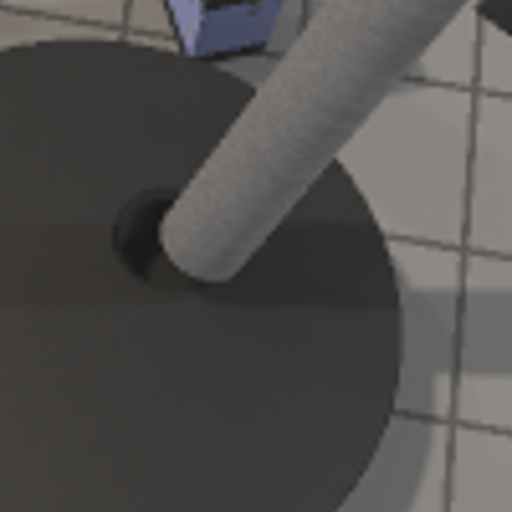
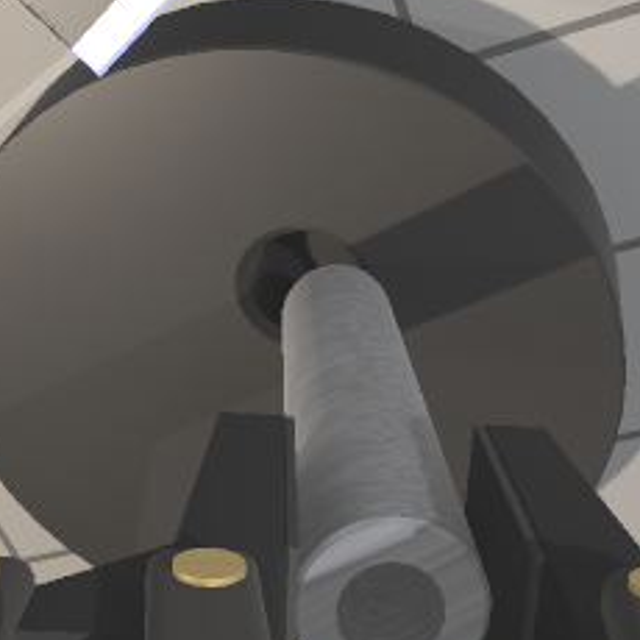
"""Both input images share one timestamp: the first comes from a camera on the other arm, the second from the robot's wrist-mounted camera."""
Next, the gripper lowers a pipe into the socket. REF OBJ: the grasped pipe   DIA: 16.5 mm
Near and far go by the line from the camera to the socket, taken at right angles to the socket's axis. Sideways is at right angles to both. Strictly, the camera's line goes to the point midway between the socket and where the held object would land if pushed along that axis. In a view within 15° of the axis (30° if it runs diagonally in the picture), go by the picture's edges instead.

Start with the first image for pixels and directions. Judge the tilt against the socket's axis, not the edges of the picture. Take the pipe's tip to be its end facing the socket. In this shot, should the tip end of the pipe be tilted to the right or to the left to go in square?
It should be tilted to the right.
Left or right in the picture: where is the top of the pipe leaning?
Right
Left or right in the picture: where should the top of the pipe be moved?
Left
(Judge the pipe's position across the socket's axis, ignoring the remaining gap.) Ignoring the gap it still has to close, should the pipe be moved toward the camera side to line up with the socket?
No
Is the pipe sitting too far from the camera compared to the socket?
No
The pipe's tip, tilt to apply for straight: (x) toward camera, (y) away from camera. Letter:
y
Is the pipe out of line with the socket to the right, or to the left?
right
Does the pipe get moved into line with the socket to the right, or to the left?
left
